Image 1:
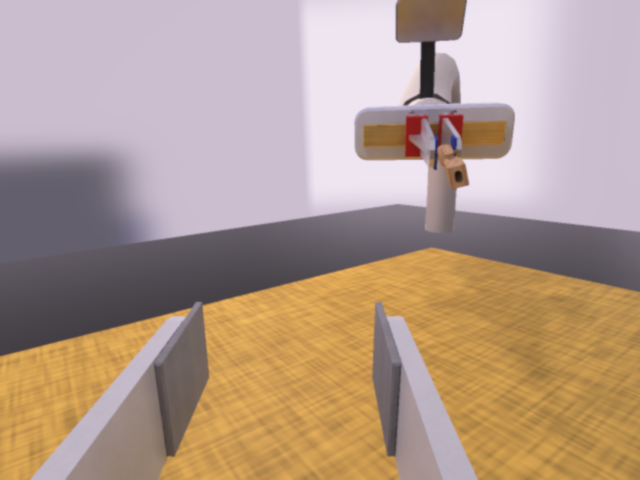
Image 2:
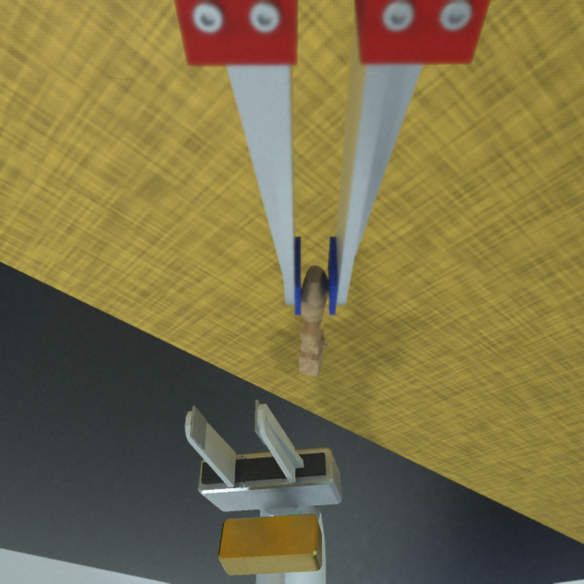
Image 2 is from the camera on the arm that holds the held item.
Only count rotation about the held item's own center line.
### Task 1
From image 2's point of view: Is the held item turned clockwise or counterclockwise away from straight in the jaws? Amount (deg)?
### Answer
Clockwise, 15°

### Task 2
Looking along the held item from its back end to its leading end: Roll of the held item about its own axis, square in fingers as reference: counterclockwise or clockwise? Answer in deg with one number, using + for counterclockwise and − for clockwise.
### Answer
-15

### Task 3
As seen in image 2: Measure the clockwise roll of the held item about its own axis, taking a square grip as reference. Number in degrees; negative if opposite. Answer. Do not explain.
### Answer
15
